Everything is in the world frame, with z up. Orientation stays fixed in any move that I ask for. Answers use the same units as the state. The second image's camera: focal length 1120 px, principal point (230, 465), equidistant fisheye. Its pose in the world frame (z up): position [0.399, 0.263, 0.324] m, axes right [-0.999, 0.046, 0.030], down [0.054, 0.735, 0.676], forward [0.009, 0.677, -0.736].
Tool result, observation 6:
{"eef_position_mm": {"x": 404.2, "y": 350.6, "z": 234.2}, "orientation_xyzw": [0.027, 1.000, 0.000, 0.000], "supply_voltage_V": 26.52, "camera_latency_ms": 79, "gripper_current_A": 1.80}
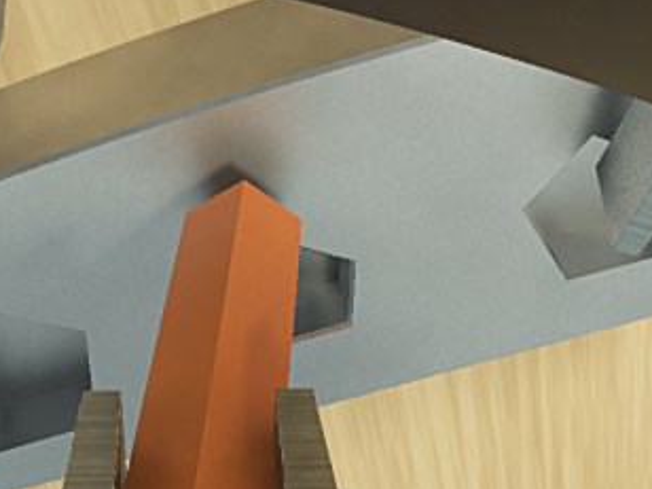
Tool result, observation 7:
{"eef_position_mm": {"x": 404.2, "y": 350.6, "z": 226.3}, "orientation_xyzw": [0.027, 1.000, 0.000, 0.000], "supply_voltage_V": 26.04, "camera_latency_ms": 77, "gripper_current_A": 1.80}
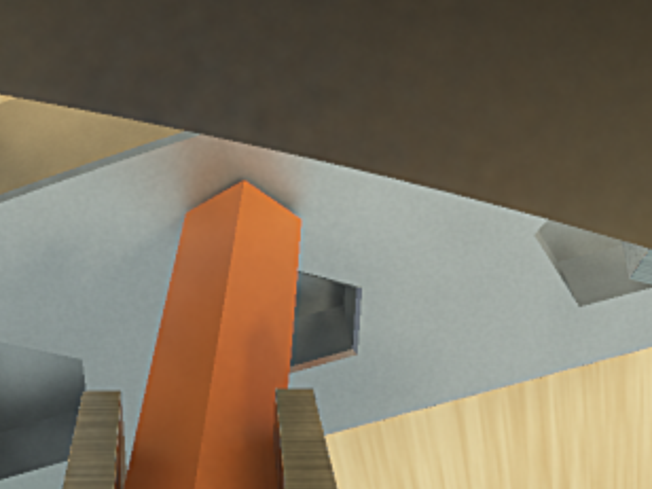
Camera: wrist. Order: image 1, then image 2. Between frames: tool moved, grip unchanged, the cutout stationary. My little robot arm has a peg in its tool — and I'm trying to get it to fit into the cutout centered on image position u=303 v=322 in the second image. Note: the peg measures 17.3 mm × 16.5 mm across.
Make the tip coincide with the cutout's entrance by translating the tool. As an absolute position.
{"x": 395.2, "y": 368.9, "z": 225.2}
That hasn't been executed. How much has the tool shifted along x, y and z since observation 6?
{"x": 0.0, "y": 0.0, "z": -7.9}
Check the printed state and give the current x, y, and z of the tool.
{"x": 404.2, "y": 350.6, "z": 226.3}
